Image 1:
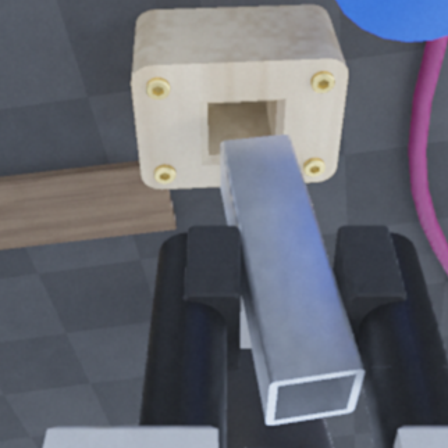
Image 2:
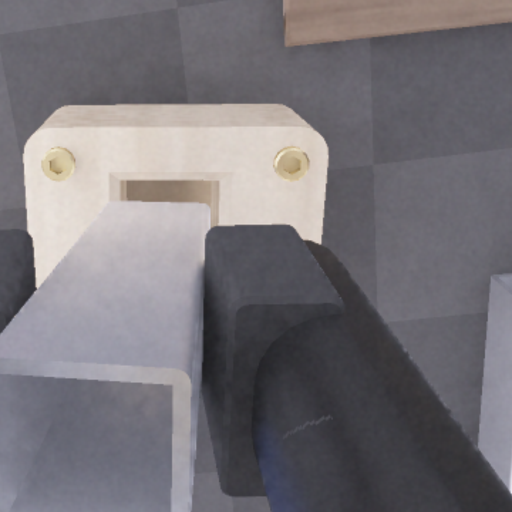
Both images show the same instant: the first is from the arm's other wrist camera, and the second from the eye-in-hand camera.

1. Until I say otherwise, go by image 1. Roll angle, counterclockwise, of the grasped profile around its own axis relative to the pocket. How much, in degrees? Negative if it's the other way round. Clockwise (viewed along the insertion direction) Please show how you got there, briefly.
Across its tip, its midline runs from (220, 166) to (288, 158)
Matched to the pocket, that would run from (220, 166) to (288, 158)
So it's rolled about 0°
=> 0
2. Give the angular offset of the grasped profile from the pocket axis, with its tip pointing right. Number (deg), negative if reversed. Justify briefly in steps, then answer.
Tip at (254, 162)
50 mm back along its center line: (310, 384)
If it were straight, that would be at (284, 375)
The difference has a component of 25.2 px right
At about 6.23 px/mm, that's 25.2 / 6.23 = 4.0 mm
Its tail end leans asin(4.0 / 50) = 5° that way, so its tip points left
=> -5
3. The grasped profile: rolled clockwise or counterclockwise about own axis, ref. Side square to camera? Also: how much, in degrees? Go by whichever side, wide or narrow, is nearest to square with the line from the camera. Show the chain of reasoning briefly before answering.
Across its tip, its midline runs from (220, 166) to (288, 158)
Square to the camera, that would run from (220, 170) to (288, 153)
So it's rolled about 11° clockwise
=> Clockwise, 11°
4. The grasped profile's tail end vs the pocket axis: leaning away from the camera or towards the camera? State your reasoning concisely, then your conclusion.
If it were straight, the grasped profile would be seen about 43° from end-on
It's seen about 48° from end-on
Its tail end leans 48 - 43 = 5° away from the camera, so its tip points towards the camera
=> Away
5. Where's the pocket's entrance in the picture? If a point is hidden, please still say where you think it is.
(242, 133)
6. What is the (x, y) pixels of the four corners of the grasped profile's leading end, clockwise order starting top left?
(220, 141), (291, 133), (286, 181), (220, 189)
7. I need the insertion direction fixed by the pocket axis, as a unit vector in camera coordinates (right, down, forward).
[-0.07, -0.61, 0.79]
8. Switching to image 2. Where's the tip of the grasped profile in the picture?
(157, 252)
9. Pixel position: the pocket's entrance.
(169, 230)
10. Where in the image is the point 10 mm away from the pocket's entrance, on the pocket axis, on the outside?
(170, 253)
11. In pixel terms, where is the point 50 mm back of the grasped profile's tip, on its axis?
(88, 443)
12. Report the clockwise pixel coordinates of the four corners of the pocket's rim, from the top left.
(119, 182), (220, 183), (217, 276), (121, 276)
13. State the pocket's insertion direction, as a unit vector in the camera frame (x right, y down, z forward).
[0.06, -0.32, 0.95]
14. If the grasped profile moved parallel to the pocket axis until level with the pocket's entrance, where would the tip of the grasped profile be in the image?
(157, 230)
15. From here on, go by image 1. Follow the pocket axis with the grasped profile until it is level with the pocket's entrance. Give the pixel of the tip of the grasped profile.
(250, 132)
